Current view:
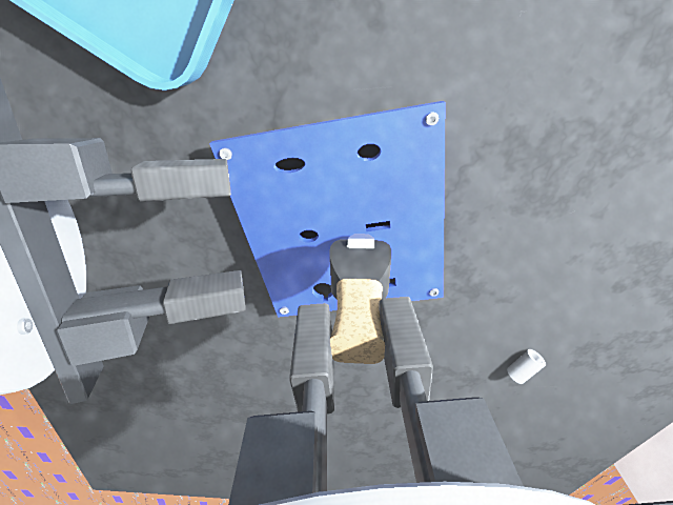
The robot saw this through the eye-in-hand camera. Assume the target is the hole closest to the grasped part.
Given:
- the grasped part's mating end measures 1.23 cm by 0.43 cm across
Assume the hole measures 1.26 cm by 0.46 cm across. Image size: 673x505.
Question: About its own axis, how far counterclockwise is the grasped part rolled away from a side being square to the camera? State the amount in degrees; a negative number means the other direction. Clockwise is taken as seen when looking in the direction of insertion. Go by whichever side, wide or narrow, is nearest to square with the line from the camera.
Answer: 1
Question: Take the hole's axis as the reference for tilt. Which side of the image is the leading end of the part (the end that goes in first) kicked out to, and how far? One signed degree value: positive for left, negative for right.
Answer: -4°
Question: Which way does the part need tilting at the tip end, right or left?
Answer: Left
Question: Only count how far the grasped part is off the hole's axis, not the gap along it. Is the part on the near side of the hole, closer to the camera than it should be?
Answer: No
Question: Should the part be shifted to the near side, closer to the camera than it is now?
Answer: Yes
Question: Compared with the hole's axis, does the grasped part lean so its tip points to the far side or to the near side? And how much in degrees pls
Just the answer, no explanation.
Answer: Far side, 2°
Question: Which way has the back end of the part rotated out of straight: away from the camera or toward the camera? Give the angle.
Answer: Toward the camera, 2°
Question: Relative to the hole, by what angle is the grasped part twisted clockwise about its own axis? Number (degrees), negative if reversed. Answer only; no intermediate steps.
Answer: 9
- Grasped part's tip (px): (361,235)
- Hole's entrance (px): (378,226)
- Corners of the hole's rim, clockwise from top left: (365,224), (390,220), (390,228), (366,231)
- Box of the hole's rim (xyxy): [365, 220, 390, 231]
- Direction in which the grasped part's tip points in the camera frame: [0.07, -0.54, 0.84]
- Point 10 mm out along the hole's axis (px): (379,236)
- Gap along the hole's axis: 5.2 mm
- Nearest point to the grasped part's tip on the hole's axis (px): (379,231)
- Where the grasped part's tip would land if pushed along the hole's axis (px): (361,230)
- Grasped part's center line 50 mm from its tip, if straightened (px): (367,306)
